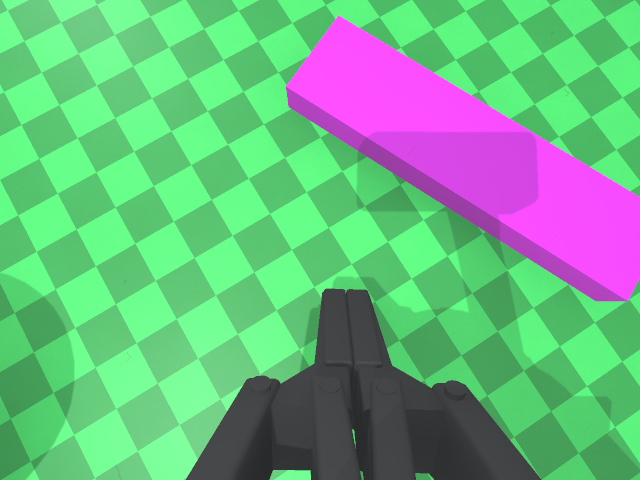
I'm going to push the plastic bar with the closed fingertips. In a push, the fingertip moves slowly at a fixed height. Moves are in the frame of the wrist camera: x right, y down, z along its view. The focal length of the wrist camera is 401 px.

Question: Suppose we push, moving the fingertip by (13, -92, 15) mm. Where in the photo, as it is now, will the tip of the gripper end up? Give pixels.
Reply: (377, 60)

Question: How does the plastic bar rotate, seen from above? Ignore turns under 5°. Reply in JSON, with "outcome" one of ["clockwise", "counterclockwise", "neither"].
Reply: {"outcome": "clockwise"}

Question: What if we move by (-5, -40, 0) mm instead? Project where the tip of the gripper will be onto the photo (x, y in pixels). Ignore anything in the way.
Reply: (329, 198)

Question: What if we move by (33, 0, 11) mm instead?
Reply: (434, 312)

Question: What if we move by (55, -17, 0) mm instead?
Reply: (511, 267)
